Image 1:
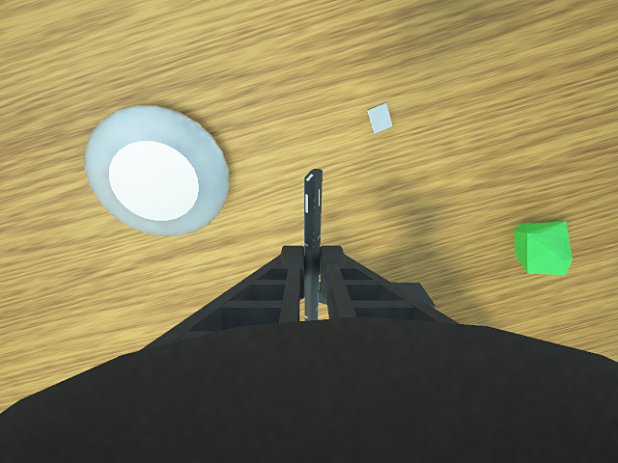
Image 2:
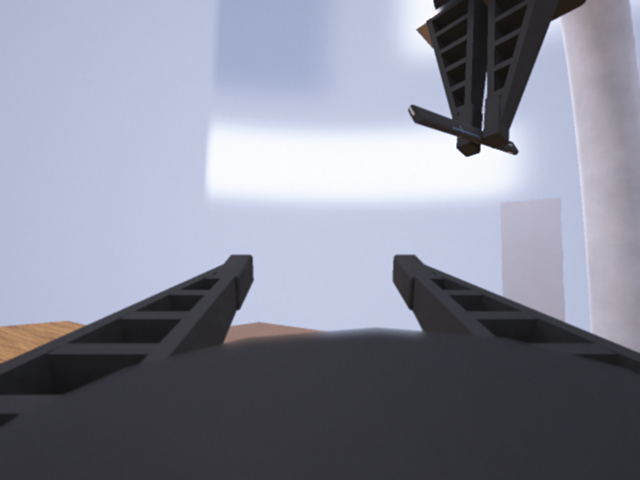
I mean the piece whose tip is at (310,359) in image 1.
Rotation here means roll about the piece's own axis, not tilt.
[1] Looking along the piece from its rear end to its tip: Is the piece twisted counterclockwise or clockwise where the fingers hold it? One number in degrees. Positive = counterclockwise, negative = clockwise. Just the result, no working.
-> -22
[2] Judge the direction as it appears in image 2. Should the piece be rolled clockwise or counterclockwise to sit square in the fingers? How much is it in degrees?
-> clockwise, 22°
